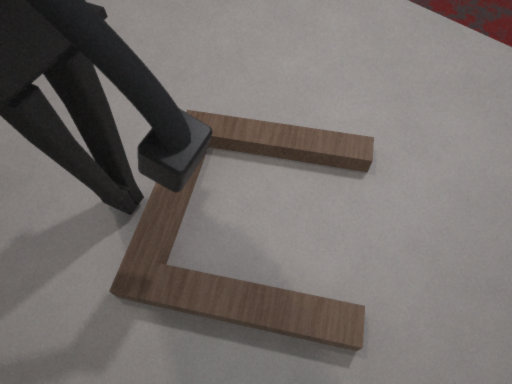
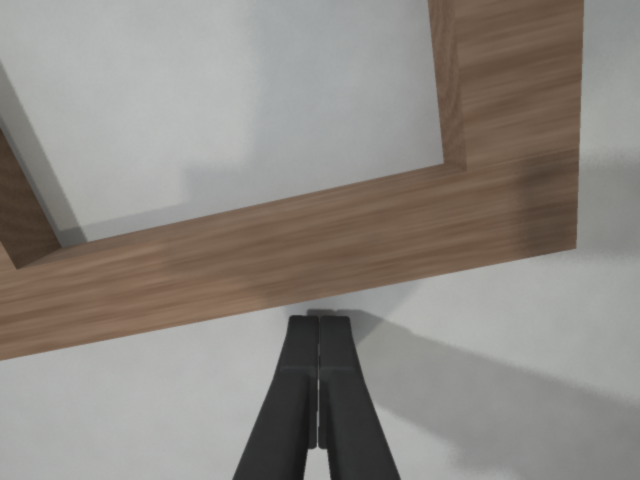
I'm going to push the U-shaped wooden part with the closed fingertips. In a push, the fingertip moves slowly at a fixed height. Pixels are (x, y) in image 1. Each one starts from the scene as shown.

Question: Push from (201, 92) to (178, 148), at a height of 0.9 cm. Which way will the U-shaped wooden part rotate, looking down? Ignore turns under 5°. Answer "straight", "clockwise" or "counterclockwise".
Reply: counterclockwise

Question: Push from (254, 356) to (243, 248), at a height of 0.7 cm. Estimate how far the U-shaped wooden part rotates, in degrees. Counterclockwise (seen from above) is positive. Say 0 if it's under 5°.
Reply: 0

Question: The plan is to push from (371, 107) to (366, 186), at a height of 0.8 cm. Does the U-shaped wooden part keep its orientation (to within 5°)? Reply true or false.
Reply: false

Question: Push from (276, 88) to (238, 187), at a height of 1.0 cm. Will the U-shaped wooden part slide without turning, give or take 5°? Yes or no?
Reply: Yes

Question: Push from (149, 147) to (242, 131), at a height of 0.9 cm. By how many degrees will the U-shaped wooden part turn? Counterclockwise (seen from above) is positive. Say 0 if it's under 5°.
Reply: -26

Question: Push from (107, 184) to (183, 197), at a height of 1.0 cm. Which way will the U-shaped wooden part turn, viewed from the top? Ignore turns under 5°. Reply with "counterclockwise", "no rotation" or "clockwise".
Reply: no rotation

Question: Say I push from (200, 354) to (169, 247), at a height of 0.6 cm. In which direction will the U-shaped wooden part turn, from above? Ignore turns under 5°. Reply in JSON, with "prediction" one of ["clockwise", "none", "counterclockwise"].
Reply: {"prediction": "clockwise"}

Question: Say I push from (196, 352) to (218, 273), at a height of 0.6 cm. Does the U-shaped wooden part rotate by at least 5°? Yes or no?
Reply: No

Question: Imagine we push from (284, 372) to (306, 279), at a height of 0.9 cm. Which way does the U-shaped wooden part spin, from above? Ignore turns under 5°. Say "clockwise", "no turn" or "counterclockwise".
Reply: counterclockwise

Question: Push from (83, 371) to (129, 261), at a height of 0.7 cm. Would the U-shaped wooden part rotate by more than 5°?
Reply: Yes.

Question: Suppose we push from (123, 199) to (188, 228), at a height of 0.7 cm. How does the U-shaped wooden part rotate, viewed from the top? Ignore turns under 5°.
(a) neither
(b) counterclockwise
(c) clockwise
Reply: b
